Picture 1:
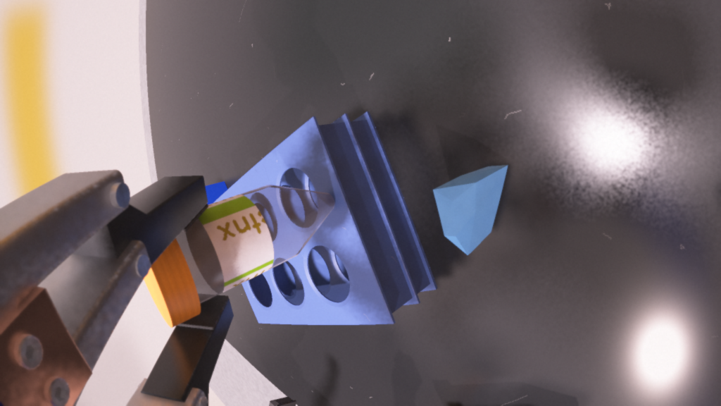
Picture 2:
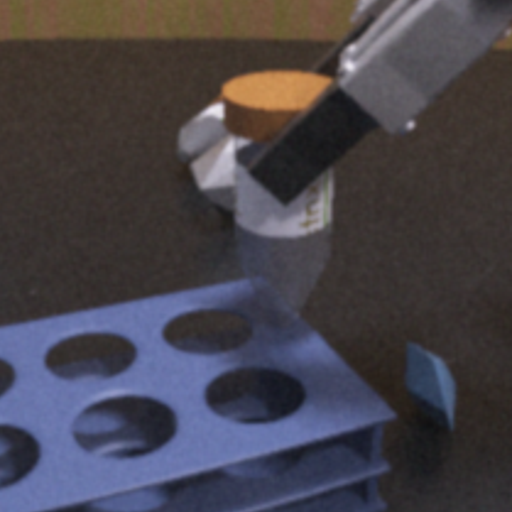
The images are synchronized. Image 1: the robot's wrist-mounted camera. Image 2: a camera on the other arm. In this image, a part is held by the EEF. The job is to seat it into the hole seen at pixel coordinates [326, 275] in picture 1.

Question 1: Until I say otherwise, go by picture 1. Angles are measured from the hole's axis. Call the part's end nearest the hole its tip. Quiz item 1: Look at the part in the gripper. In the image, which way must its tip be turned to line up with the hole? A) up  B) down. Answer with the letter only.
B
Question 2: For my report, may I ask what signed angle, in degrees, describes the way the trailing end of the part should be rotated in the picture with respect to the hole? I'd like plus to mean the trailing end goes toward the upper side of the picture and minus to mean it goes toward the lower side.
+3°
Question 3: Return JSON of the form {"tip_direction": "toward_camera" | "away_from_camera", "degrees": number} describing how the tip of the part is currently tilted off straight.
{"tip_direction": "toward_camera", "degrees": 2}
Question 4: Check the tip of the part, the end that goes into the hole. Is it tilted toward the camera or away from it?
Toward the camera
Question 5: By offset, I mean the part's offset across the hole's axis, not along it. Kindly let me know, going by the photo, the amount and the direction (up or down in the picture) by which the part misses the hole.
Up, 29.8 mm
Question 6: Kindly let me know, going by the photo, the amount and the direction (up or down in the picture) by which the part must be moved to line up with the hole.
Down, 29.8 mm
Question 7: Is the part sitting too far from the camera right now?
No
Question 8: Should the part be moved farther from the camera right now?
Yes
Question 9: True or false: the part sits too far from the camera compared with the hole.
False
